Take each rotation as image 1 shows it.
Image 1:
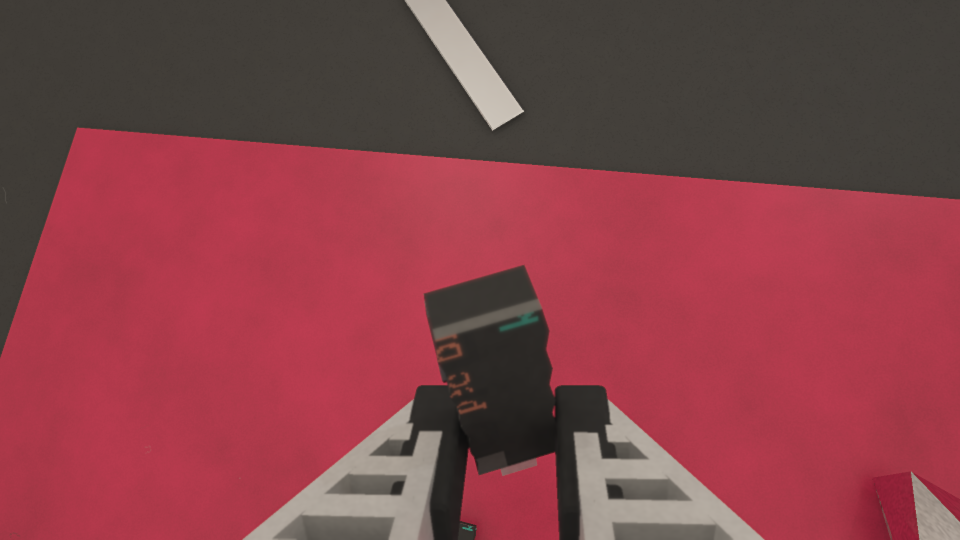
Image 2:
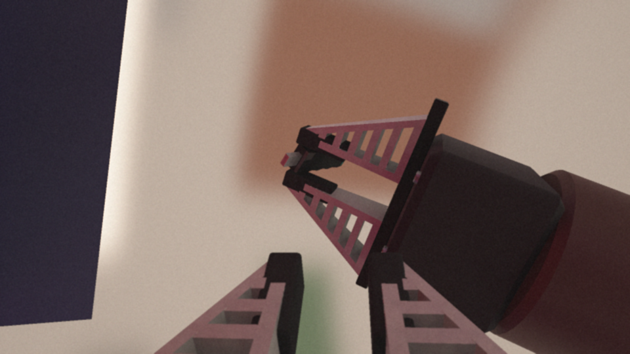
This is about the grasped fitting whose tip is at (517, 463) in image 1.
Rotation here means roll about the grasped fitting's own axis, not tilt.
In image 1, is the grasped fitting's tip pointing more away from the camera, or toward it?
away
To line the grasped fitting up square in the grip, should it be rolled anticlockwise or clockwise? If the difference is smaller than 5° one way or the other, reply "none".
clockwise
